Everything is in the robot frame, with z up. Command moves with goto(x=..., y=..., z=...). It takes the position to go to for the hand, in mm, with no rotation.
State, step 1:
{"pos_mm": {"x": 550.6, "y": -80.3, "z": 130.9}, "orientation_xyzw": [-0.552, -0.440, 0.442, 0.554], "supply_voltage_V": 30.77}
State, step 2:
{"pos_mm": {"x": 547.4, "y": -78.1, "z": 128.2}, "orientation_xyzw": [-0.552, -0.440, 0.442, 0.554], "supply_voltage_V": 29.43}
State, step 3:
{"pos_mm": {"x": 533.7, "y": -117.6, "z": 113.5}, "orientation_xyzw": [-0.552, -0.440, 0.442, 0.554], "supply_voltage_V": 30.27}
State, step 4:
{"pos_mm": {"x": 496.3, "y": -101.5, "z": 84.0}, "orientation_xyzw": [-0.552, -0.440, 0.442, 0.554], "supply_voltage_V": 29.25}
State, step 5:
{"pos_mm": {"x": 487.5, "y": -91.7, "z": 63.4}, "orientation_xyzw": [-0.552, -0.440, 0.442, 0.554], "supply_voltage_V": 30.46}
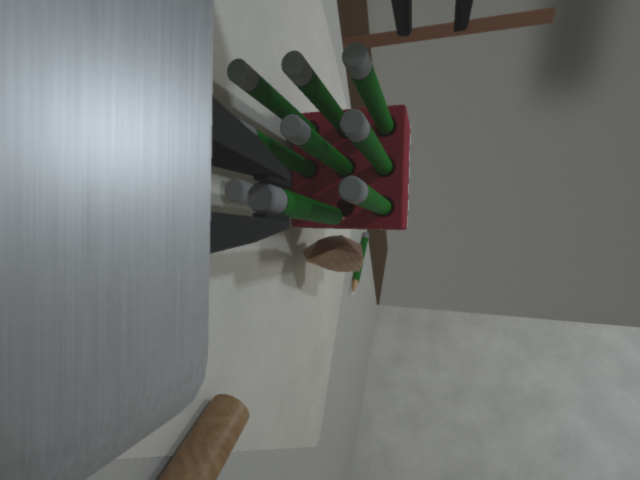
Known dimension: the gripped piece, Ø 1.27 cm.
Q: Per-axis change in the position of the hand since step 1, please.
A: {"x": -63.1, "y": -11.4, "z": -67.5}
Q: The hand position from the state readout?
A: {"x": 487.5, "y": -91.7, "z": 63.4}
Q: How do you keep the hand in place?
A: goto(x=487.5, y=-91.7, z=63.4)
